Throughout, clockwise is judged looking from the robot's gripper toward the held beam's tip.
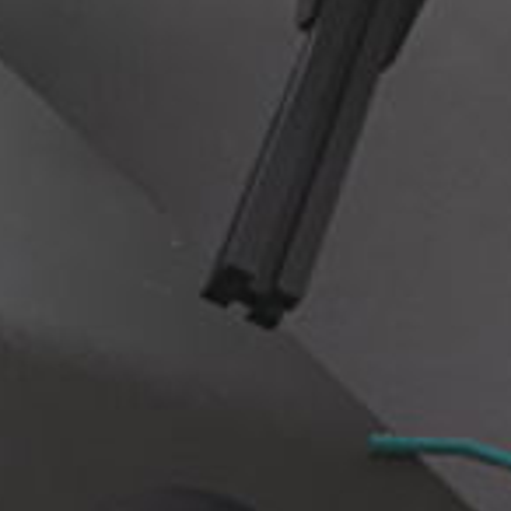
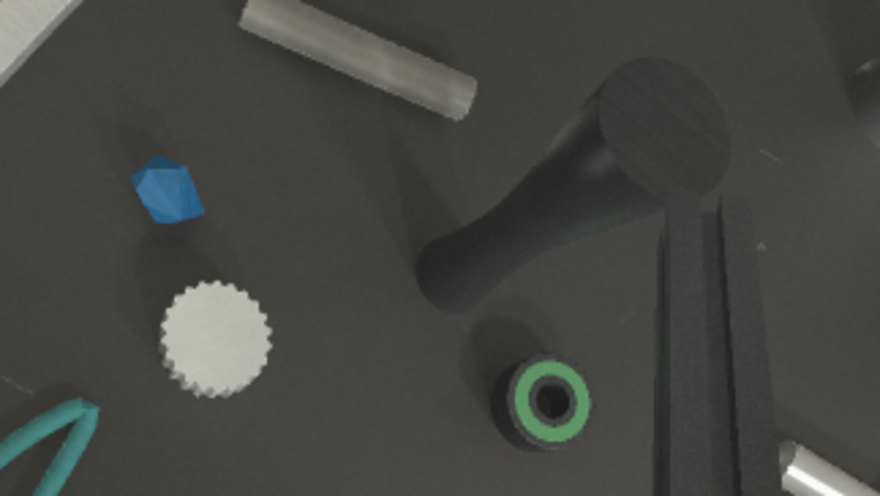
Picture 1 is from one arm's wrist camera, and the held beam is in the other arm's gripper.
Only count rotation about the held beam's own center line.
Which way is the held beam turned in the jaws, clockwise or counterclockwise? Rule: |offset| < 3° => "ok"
clockwise
